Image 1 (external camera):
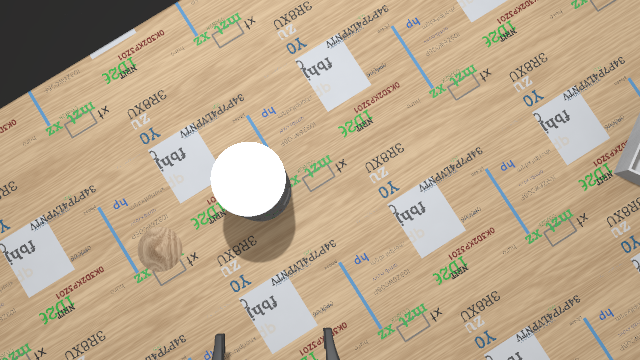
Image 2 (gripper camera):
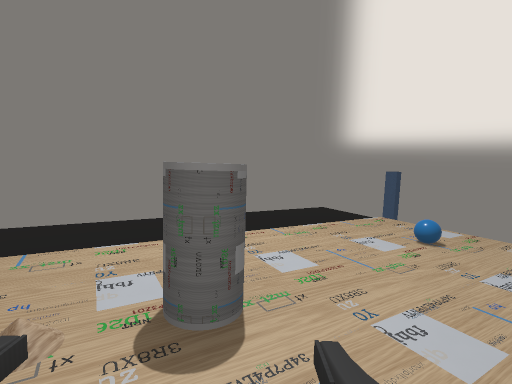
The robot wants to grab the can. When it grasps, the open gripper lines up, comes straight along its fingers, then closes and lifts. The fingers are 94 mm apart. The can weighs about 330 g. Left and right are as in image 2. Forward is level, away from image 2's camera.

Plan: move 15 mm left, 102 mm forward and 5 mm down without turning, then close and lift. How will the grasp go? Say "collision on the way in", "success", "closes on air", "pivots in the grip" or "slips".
closes on air

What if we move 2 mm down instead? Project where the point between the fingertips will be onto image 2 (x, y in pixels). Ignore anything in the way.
(172, 352)

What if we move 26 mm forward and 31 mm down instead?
(190, 375)
